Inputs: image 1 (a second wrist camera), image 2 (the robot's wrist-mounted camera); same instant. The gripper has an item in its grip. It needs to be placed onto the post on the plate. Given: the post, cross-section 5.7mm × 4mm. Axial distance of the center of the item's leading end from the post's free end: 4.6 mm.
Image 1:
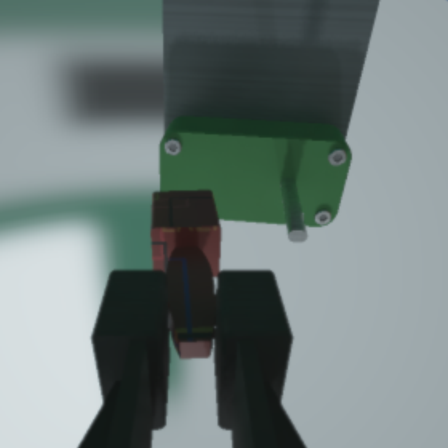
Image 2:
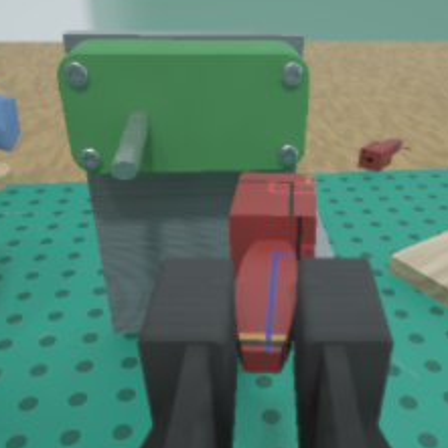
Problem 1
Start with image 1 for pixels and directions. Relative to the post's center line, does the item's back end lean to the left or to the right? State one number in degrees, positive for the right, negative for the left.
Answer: +10
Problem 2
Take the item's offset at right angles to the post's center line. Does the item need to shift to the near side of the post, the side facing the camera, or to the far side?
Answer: far
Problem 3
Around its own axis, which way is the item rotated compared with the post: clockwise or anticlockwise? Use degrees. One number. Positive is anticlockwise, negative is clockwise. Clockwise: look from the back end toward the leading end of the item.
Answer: +1
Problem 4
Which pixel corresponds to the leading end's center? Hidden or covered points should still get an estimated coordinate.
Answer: (182, 214)
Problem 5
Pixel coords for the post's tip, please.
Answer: (297, 236)
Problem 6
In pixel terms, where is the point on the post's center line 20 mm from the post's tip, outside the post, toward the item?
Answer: (305, 277)
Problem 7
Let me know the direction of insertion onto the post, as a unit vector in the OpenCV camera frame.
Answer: [0.11, -0.58, 0.80]
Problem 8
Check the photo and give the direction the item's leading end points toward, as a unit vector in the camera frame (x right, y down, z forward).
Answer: [-0.06, -0.59, 0.81]
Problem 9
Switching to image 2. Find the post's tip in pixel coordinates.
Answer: (123, 170)
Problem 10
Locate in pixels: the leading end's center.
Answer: (276, 203)
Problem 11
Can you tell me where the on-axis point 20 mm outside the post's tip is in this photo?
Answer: (111, 211)
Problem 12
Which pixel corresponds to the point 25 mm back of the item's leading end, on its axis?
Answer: (271, 263)
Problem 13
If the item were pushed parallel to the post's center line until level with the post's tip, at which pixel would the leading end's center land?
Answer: (274, 195)
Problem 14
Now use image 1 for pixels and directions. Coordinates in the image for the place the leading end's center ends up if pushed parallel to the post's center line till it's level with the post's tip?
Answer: (184, 207)
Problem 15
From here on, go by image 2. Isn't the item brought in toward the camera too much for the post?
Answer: No
